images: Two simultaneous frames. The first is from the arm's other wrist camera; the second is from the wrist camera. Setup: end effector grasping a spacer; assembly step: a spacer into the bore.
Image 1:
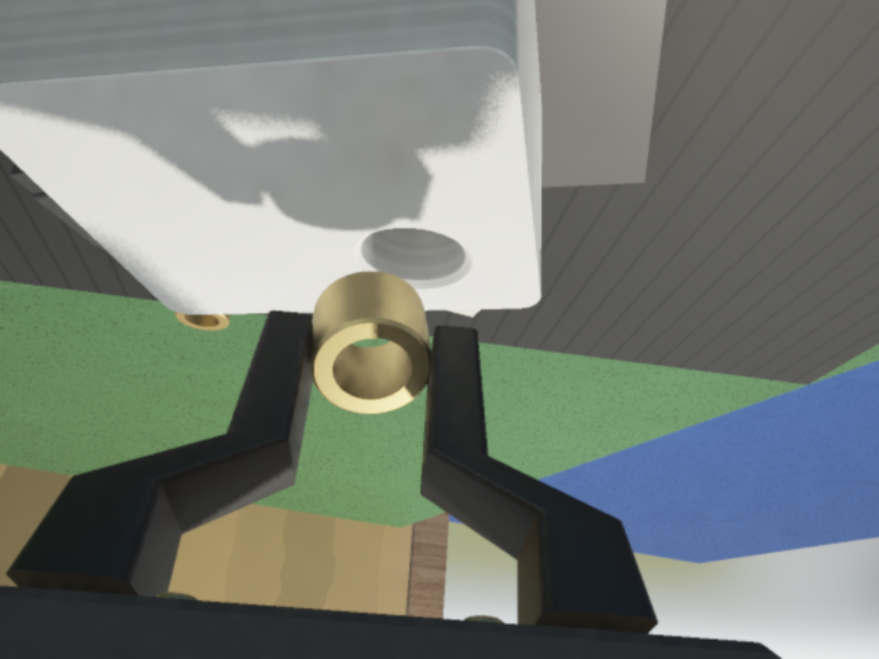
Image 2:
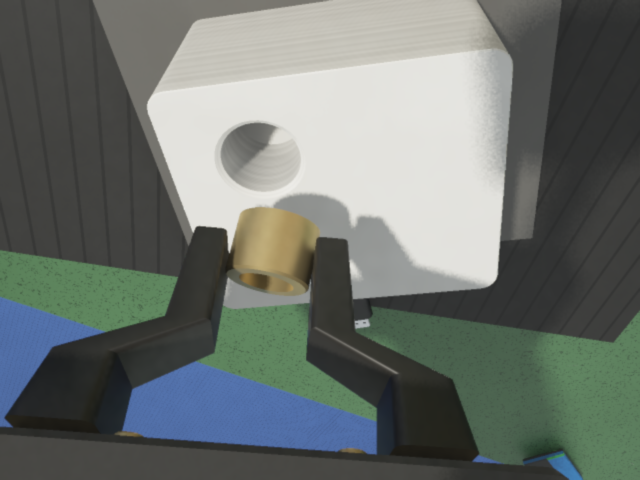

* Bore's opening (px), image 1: (412, 260)
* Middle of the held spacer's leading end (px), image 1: (369, 318)
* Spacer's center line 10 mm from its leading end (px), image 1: (371, 352)
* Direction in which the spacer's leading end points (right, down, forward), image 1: [-0.10, -0.58, 0.81]
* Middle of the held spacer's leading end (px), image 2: (279, 225)
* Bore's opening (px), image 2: (260, 161)
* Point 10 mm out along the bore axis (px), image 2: (255, 183)
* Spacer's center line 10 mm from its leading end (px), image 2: (270, 264)
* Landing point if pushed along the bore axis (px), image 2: (284, 186)
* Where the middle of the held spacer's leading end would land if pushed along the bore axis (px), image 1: (378, 238)
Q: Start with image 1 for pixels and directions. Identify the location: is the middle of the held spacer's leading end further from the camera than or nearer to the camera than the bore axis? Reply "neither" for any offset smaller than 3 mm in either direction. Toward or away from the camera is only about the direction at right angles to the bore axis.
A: Nearer
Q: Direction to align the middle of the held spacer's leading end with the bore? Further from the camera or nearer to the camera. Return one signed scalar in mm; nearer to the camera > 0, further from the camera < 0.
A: -6.7
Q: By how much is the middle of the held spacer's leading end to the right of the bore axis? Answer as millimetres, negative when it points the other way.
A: -6.9
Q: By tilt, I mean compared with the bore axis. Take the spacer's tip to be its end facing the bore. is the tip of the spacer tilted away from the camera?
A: yes
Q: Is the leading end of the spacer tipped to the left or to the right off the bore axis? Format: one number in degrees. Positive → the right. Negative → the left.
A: -6
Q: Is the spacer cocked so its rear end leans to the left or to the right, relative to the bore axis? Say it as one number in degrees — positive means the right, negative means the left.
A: 6
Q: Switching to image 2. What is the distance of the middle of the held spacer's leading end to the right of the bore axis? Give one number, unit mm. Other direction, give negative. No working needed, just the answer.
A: 7.3
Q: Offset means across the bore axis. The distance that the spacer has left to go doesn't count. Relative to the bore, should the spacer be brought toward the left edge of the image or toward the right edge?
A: It should be brought toward the left edge.
